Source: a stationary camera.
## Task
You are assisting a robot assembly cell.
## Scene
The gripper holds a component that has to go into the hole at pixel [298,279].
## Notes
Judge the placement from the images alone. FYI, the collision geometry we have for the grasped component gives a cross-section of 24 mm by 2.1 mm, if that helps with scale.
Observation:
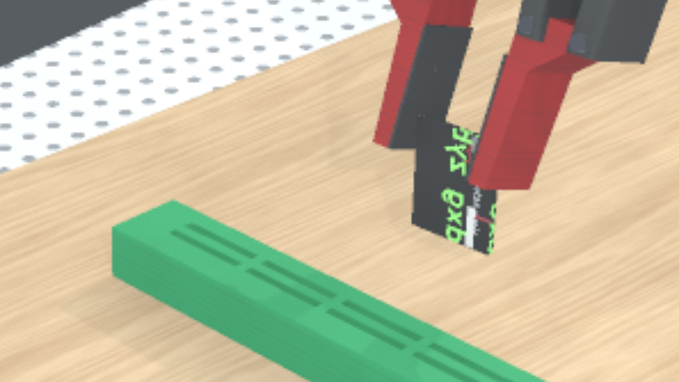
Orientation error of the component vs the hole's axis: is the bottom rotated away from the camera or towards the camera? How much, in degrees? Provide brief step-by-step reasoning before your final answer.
If it were straight, the component would be seen about 61° from end-on
It's seen about 61° from end-on
Its top leans 61 - 61 = 0°
Answer: 0°
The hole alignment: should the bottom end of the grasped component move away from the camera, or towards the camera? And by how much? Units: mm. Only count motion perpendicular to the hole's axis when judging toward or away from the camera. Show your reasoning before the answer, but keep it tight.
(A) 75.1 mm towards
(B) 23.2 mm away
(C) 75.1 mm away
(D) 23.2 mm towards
Bottom at (451, 238), hole at (298, 279)
Gap along the axis ≈ 1.0 mm
Pushed straight in, it lands at (451, 242)
Its miss has a component of 44.7 px away from the camera
Scale that way ≈ 1.93 px/mm
Offset = 44.7 / 1.93 = 23.2 mm
Answer: D
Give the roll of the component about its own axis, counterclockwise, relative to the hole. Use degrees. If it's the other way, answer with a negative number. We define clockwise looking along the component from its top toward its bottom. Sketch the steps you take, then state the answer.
Across its bottom, its midline runs from (414, 223) to (490, 254)
Matched to the hole, that would run from (415, 222) to (488, 255)
So it's rolled about 3° counterclockwise
Answer: 3
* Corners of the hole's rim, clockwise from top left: (259, 263), (267, 259), (338, 295), (331, 298)
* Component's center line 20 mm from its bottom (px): (456, 170)
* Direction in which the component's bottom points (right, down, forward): [0.08, 0.88, 0.47]
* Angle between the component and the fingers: 20°
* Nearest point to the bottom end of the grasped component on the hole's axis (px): (298, 275)
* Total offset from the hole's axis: 44.1 mm
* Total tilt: 0°
